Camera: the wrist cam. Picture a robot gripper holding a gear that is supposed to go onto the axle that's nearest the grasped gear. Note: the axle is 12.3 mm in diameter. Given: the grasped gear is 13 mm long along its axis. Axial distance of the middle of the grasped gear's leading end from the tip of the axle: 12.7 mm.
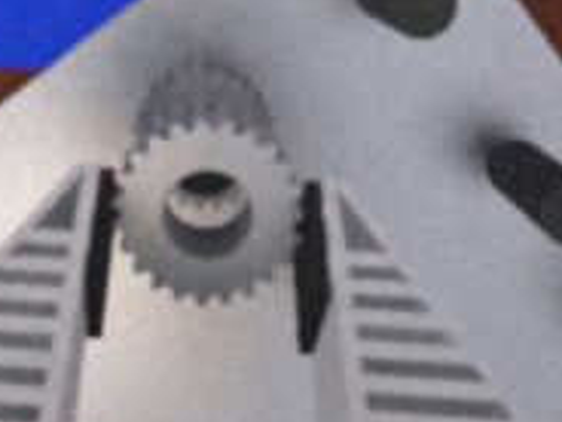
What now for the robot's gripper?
It's lined up and straight, so slide it straight on.

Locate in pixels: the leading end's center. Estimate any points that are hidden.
(206, 186)

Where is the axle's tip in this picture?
(205, 163)

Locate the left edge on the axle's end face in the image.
(170, 165)

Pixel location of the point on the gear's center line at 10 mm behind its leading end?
(207, 208)

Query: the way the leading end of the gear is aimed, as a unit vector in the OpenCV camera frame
[0.02, -0.12, 0.99]

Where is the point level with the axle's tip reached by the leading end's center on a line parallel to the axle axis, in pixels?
(205, 163)
